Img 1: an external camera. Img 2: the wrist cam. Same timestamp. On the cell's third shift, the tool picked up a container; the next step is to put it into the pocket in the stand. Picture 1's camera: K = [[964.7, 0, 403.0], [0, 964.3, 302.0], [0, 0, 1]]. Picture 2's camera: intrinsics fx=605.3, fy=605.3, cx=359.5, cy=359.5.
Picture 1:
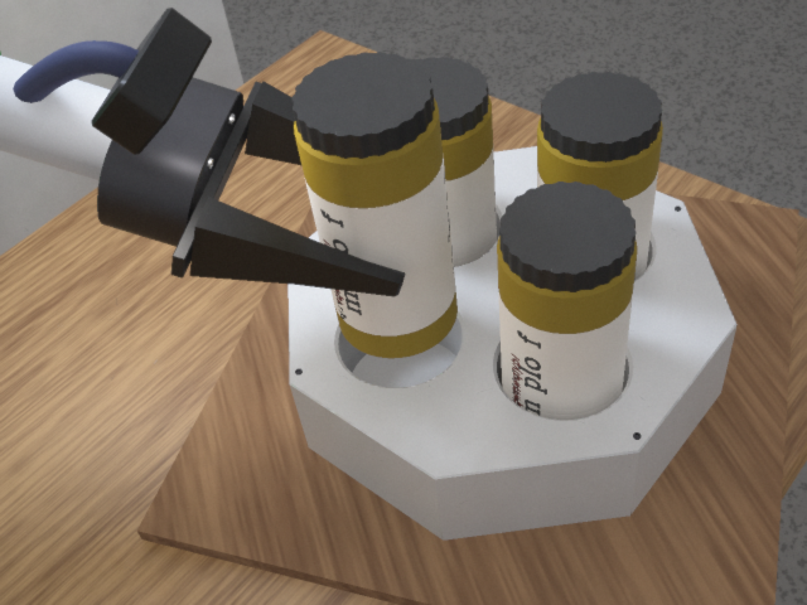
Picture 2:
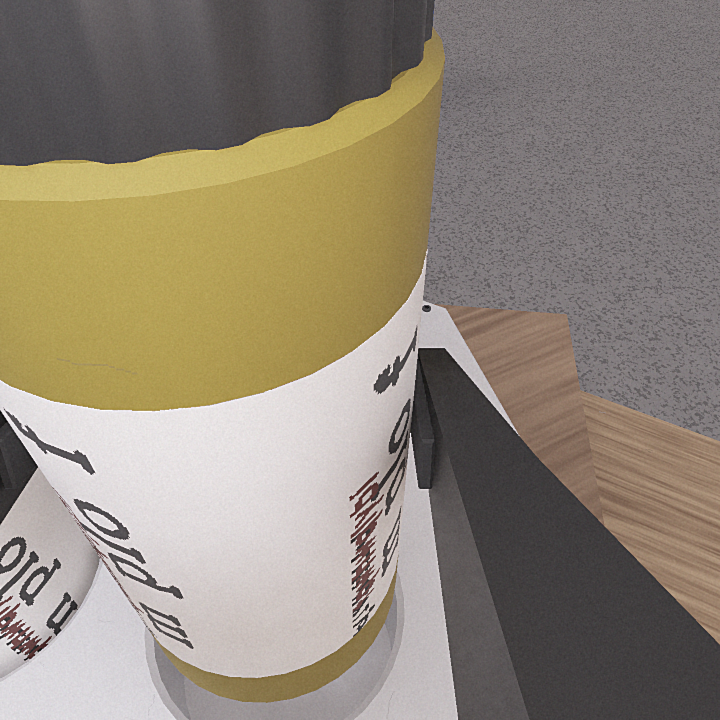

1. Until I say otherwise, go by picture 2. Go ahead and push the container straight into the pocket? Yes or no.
Yes. It's lined up and straight, so guide it straight in.
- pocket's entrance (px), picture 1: (399, 335)
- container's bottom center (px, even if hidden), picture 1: (398, 314)
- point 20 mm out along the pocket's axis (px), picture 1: (396, 312)
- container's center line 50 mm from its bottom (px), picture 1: (387, 249)
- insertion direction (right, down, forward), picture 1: [0.10, 0.67, 0.73]
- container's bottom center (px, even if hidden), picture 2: (274, 570)
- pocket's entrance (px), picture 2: (276, 605)
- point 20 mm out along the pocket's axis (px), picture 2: (269, 575)
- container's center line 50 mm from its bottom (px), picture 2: (250, 464)
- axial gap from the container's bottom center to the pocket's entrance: 2.0 cm
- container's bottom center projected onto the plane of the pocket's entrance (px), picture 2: (281, 600)
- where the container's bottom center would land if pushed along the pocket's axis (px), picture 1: (401, 337)

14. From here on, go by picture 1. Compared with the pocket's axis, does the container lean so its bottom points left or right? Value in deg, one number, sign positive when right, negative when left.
0
